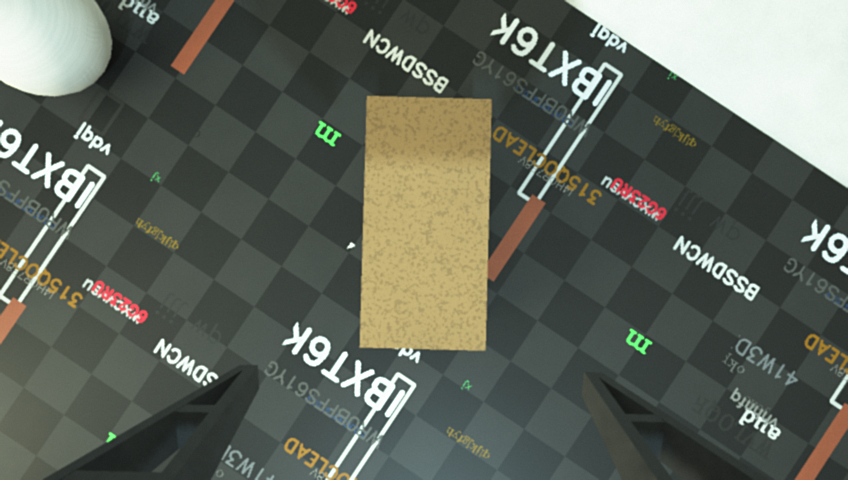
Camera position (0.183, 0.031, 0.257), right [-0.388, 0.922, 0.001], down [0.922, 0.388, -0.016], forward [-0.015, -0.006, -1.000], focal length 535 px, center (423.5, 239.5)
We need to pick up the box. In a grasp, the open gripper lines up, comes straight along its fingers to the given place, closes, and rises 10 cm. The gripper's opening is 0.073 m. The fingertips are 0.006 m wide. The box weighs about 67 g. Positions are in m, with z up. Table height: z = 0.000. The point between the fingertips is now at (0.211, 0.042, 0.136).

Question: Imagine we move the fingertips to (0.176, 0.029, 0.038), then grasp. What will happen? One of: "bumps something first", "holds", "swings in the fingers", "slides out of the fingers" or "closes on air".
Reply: holds
